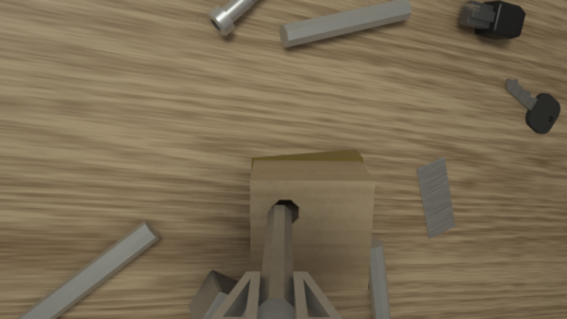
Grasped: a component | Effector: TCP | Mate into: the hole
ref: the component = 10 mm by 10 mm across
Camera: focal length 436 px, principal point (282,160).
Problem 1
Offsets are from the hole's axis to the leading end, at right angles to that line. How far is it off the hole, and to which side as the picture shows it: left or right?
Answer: 2.4 mm to the left
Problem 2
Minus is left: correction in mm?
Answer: 2.4 mm
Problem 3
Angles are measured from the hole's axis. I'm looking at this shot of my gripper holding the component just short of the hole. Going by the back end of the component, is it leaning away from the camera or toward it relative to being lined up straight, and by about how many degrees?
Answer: Away from the camera, 2°
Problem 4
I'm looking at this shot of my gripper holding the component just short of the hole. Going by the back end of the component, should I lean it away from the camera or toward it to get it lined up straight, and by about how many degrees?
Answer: Toward the camera, 2°
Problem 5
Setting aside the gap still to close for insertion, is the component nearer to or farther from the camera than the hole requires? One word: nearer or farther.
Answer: farther
